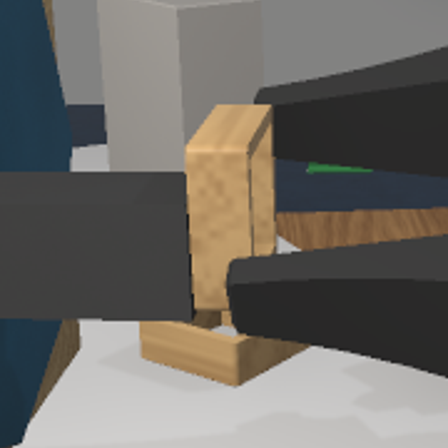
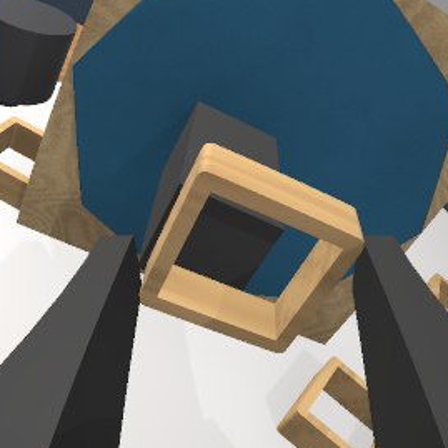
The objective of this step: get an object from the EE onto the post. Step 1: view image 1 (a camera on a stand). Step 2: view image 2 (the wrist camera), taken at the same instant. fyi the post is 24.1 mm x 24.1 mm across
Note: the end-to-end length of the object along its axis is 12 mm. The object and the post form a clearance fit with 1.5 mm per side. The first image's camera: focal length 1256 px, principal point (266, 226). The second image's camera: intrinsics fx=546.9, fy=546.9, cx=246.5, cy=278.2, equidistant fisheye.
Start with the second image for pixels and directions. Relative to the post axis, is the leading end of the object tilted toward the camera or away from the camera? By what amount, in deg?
Away, 0.4°

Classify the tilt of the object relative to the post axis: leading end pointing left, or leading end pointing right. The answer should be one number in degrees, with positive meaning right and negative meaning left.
0.9

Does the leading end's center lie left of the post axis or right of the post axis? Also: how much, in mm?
Right, 8 mm

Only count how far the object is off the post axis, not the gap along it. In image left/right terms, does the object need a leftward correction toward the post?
Yes

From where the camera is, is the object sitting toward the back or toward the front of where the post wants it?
front

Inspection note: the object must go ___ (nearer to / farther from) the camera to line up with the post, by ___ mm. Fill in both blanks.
Farther from, 4 mm

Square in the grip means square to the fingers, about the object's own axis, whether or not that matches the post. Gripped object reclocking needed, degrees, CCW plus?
+26.0°

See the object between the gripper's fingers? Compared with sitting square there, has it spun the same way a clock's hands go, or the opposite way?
It has spun the same way as a clock's hands, by 26.0°.
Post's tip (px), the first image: (200, 244)
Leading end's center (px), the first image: (206, 204)
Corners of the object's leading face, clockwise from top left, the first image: (216, 103), (224, 252), (194, 313), (184, 146)
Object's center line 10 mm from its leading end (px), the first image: (254, 204)
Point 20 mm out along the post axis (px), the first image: (298, 245)
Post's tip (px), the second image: (208, 249)
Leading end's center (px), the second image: (247, 238)
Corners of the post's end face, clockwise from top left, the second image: (179, 183), (284, 230), (232, 305), (136, 267)
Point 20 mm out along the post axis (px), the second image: (201, 312)
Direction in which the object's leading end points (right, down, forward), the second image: [0.02, -0.63, 0.78]
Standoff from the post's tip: 0 mm
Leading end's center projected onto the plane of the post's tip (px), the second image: (247, 237)
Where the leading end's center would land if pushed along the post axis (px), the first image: (203, 204)
